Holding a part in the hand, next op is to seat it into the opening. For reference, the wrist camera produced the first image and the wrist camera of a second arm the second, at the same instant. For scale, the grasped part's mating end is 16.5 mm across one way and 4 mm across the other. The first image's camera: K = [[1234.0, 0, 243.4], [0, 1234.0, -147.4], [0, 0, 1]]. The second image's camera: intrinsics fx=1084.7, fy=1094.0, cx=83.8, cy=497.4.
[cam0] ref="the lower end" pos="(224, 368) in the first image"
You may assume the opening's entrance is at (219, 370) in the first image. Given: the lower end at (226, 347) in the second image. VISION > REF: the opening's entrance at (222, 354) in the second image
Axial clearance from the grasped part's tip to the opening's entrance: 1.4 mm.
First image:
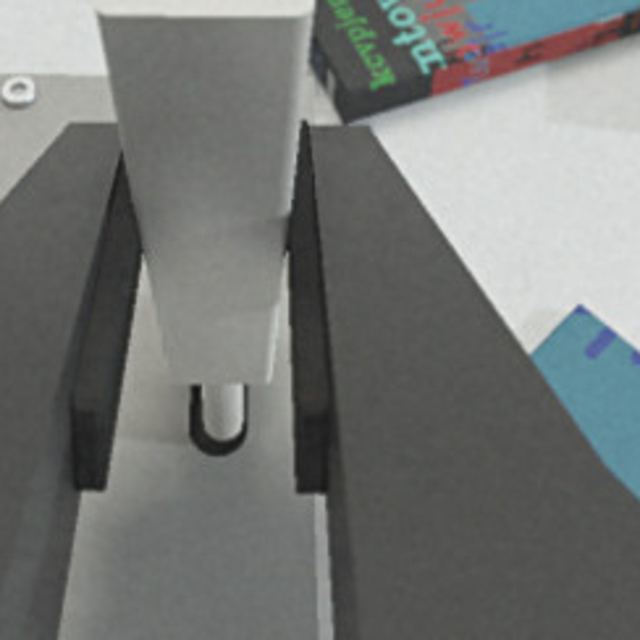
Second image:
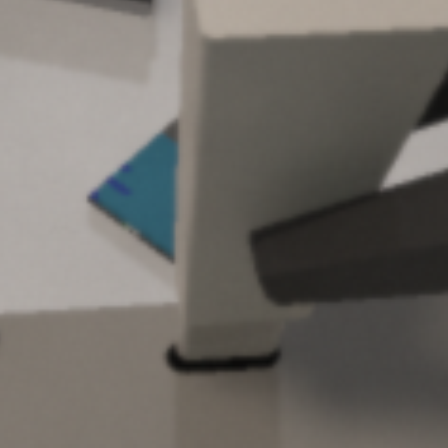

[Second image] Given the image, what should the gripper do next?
It's lined up and straight, so guide it straight in.
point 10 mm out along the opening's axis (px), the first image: (218, 320)
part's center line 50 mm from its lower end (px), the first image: (215, 55)
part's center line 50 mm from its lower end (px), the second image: (289, 118)
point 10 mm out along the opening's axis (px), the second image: (232, 319)
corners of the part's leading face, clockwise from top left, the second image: (177, 339), (272, 333), (275, 354), (180, 360)
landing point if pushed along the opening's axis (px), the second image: (225, 351)
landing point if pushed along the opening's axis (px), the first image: (224, 374)
